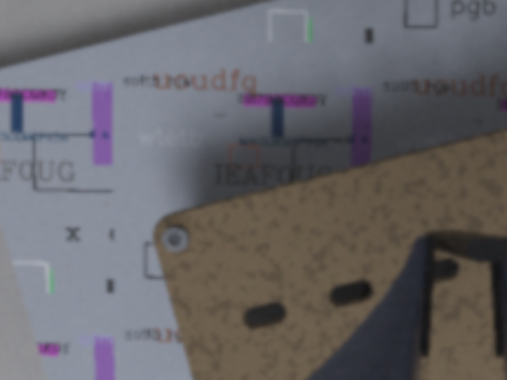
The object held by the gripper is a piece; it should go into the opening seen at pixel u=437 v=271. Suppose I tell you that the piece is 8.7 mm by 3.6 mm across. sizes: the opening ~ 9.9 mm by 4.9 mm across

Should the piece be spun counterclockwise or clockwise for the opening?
Counterclockwise
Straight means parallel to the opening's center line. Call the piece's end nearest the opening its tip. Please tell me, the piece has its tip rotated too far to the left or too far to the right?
Too far to the left.
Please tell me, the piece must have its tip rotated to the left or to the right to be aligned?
To the right.
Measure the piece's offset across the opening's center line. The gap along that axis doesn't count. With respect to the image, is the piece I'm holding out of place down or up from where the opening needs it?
up
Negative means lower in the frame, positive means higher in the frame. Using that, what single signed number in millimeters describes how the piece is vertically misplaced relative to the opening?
+12 mm
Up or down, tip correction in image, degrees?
Up 10.2°
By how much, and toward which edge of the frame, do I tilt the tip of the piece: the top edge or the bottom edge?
10.2° toward the top edge
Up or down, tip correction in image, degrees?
Up 10.2°
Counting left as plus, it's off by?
-2 mm
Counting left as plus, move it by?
2 mm
